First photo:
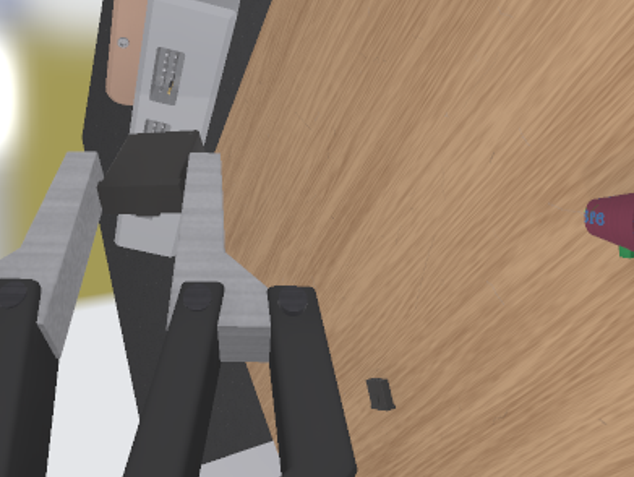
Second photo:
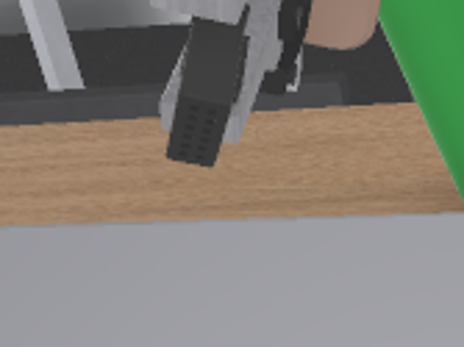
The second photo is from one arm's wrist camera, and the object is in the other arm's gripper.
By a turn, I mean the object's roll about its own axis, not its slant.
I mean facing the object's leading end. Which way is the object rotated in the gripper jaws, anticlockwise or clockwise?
Clockwise

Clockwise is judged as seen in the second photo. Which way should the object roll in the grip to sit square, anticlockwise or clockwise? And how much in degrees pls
Anticlockwise, 11 degrees
